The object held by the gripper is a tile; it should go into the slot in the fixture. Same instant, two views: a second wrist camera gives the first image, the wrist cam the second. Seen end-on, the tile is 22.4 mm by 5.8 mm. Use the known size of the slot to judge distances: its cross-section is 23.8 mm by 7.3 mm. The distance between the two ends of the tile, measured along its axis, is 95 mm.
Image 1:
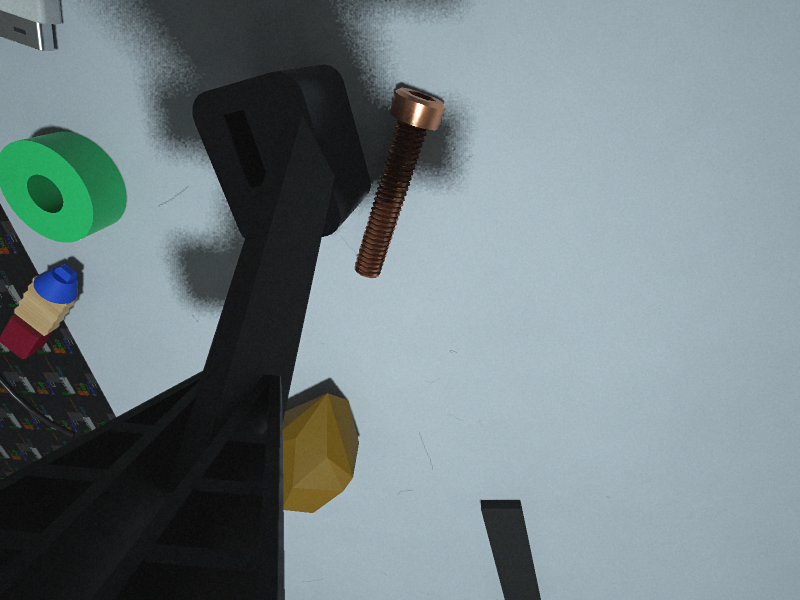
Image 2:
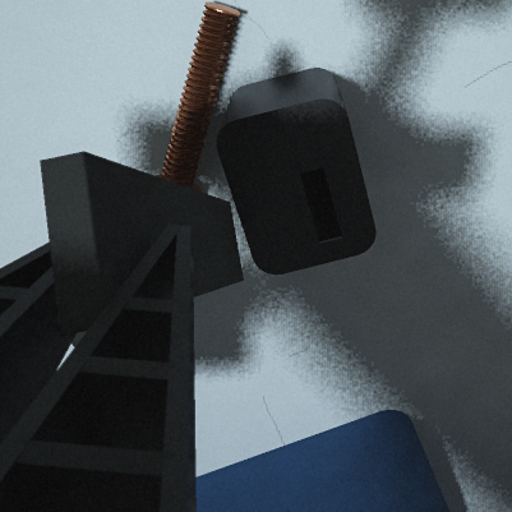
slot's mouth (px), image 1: [246, 150]
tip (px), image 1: [310, 148]
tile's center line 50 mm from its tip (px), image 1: [272, 295]
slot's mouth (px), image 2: [321, 206]
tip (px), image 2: [226, 243]
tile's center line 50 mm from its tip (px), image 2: [175, 242]
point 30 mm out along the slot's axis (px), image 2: [327, 257]
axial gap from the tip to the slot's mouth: 13.2 mm
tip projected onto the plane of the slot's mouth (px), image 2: [231, 221]
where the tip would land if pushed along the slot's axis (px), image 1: [325, 140]
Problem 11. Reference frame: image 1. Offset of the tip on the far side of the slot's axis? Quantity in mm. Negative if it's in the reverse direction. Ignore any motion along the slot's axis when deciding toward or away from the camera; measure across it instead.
-26.8
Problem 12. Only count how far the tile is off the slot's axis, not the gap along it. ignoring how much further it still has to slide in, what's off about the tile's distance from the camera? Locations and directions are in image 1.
it's too close
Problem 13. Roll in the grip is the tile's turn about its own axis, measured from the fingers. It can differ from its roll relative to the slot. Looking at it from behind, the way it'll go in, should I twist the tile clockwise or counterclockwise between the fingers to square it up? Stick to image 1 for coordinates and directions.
clockwise
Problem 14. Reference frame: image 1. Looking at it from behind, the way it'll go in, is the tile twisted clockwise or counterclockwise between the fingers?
counterclockwise
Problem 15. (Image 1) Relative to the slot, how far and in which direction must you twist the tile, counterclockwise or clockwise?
Twist it 2.4° counterclockwise.
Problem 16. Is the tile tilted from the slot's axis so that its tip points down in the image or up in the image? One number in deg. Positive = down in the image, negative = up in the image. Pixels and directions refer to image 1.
-29.0
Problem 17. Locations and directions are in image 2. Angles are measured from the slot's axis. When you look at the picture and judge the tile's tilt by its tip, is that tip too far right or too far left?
The tip is too far right.
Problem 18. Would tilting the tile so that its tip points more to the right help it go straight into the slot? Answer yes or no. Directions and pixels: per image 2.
no
